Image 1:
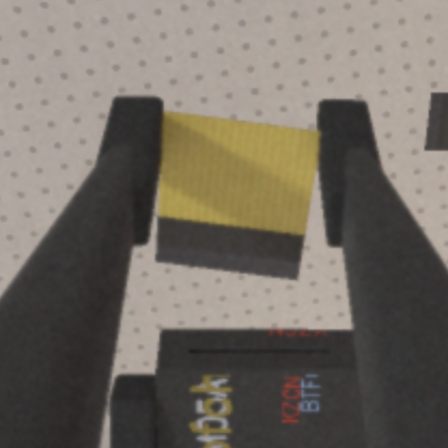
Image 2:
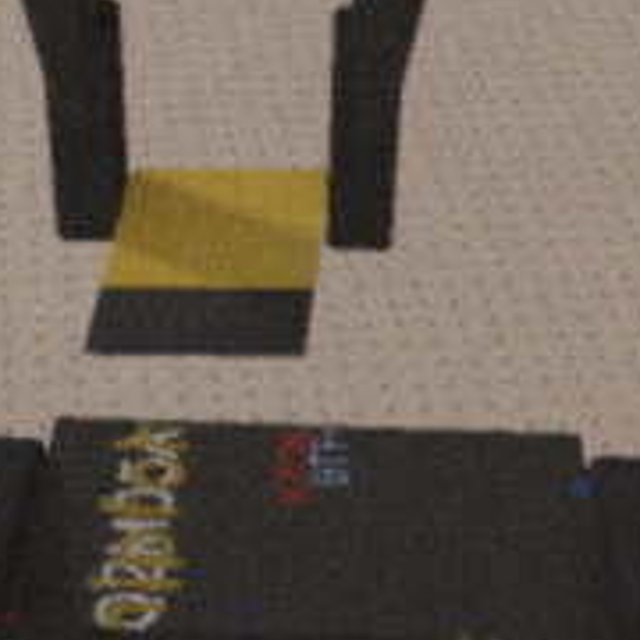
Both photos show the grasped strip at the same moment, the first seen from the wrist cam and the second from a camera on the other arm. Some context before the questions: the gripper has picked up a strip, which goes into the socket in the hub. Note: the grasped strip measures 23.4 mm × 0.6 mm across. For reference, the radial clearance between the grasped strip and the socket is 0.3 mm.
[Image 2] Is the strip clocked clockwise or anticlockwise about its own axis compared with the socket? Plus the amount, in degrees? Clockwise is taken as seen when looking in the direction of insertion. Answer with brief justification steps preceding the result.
Across its leading end, its midline runs from (87, 352) to (300, 355)
Matched to the socket, that would run from (85, 345) to (301, 362)
So it's rolled about 5° clockwise
Final answer: 5° clockwise
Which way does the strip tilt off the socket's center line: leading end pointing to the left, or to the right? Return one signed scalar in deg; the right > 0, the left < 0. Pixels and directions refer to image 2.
-3
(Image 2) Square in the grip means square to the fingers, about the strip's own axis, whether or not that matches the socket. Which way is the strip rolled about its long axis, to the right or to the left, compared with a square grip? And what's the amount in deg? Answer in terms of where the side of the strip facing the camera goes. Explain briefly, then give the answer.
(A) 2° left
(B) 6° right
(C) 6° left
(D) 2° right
Across its leading end, its midline runs from (87, 352) to (300, 355)
Square in the fingers, that would run from (85, 344) to (301, 363)
So it's rolled about 6° to the left
Final answer: C
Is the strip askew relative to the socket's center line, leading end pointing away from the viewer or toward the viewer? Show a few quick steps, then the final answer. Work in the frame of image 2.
Leading end at (193, 354)
30 mm back along its center line: (231, 172)
If it were straight, that would be at (213, 203)
The difference has a component of 34.5 px toward the viewer
At about 7.39 px/mm, that's 34.5 / 7.39 = 4.7 mm
Its rear end leans asin(4.7 / 30) = 9° that way, so its leading end points away from the viewer
Final answer: away
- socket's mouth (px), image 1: (260, 349)
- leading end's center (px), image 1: (226, 270)
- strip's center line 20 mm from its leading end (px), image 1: (237, 176)
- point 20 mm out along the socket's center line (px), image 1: (263, 252)
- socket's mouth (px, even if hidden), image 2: (240, 458)
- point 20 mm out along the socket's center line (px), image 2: (251, 337)
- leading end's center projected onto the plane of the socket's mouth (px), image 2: (179, 455)
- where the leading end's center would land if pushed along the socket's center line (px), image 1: (225, 349)
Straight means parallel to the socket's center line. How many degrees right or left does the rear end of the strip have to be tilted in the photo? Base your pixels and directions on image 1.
4° left.
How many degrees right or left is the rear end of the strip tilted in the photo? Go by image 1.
4° right.
